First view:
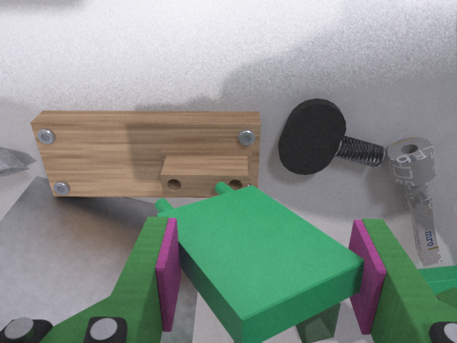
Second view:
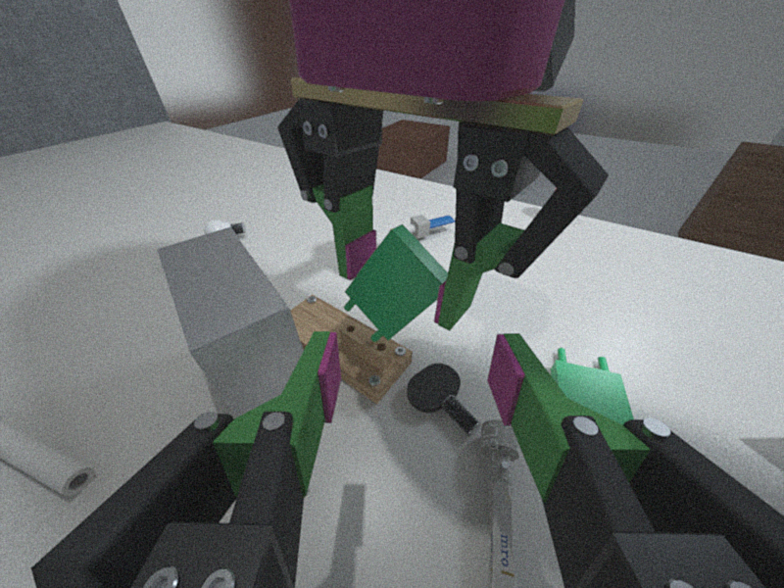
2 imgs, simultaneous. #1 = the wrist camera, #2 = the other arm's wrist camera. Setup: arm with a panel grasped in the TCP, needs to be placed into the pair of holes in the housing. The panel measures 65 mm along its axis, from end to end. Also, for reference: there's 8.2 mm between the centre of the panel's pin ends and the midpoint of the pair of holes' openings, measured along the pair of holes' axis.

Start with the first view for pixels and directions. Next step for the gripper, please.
Tilt the panel's back end 28.4° left and 16.0° away from the camera, pivoting on its leading end. Shift the panel 4.4 mm right and 0.7 mm away from the camera. Then push it straight in.
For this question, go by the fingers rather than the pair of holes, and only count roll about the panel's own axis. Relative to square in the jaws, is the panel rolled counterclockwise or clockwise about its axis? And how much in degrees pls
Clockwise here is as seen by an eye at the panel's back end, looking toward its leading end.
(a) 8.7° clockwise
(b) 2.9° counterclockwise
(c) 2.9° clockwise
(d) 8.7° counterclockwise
b
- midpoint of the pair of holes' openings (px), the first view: (204, 185)
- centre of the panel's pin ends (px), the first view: (191, 195)
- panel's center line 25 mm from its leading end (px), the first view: (224, 225)
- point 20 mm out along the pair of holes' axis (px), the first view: (200, 219)
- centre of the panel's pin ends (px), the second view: (360, 323)
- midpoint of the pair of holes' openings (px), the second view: (365, 337)
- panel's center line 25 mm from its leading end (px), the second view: (380, 302)
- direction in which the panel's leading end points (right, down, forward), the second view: [-0.49, 0.51, 0.71]
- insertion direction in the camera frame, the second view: [0.02, 0.74, 0.67]
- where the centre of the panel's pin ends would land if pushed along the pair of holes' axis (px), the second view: (361, 332)
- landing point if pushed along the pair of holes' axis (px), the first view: (193, 182)
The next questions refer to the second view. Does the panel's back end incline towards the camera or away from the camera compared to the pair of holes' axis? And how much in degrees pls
16.4° towards
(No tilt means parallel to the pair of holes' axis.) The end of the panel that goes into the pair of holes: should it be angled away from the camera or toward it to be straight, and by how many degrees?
Toward the camera, 16.4°
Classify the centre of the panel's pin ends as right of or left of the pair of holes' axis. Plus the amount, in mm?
1.9 mm left
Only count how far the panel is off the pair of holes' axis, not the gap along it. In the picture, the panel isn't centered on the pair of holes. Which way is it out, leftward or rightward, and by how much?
Leftward, 1.9 mm
